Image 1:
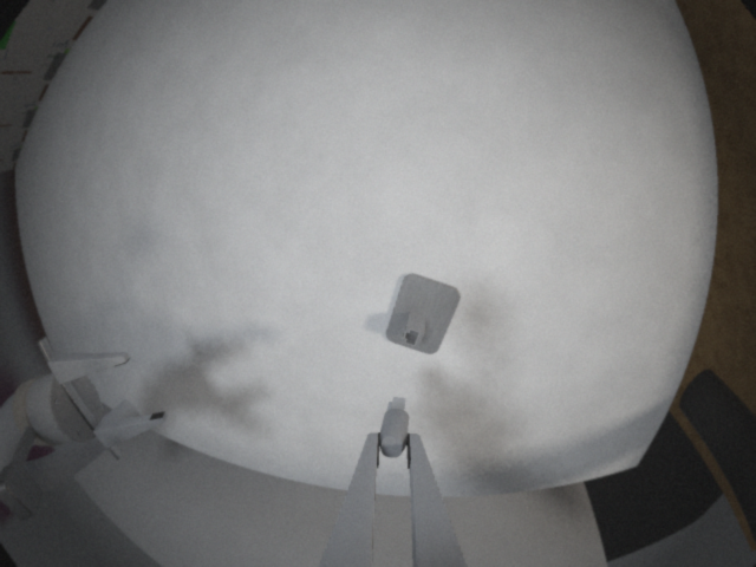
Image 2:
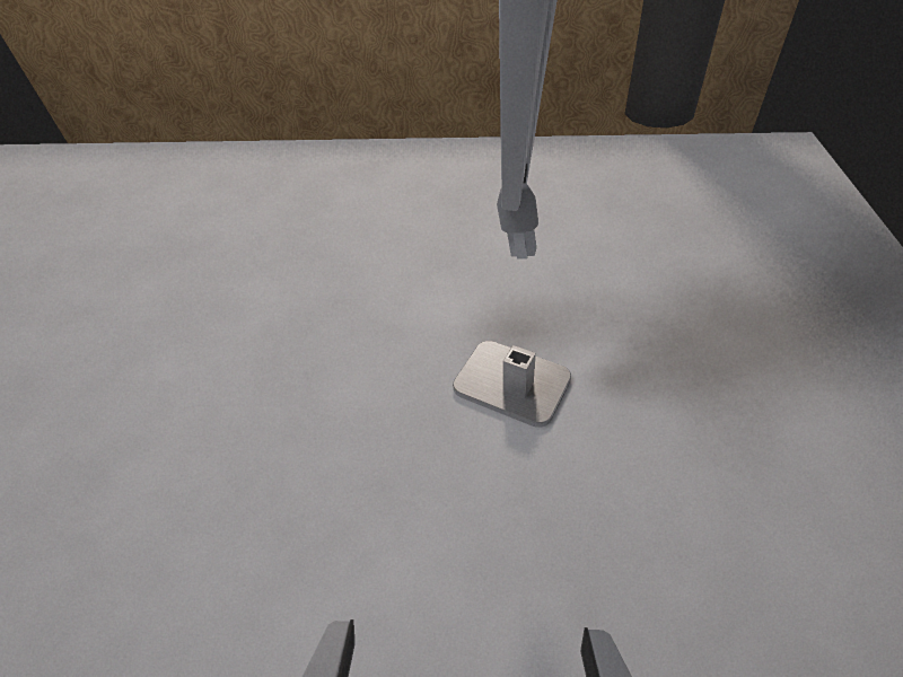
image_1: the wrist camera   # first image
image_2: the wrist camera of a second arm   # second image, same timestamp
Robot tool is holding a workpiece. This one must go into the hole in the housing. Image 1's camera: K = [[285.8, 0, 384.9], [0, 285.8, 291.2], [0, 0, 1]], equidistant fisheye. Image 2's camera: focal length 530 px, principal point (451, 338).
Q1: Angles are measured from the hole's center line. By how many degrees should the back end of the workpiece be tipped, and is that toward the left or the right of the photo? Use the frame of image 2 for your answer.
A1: 9°, toward the right.
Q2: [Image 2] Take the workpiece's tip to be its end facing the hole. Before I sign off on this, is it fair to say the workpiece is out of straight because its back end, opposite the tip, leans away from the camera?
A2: Yes
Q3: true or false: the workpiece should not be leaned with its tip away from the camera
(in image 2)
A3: false
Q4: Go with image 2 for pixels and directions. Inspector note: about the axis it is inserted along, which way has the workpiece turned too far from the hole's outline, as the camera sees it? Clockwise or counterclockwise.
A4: counterclockwise
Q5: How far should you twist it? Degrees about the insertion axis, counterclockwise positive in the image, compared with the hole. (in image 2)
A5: -14
